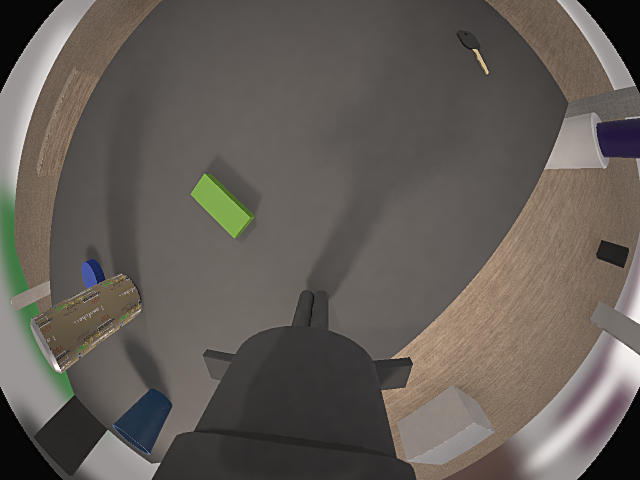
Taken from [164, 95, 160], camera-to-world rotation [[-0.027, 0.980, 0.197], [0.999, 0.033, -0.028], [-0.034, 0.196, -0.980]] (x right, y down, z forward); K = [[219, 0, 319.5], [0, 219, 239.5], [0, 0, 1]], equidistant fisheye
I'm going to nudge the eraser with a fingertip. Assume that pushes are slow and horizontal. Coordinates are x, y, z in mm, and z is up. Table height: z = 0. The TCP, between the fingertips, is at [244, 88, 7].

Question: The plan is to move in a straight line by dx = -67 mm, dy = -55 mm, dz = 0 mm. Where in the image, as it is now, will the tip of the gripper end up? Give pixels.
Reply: [242, 212]

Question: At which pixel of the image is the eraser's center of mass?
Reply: [221, 204]

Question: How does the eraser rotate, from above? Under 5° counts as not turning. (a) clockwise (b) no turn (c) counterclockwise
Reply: c

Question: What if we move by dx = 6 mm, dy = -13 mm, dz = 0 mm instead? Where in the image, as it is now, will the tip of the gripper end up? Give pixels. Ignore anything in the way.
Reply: [297, 307]
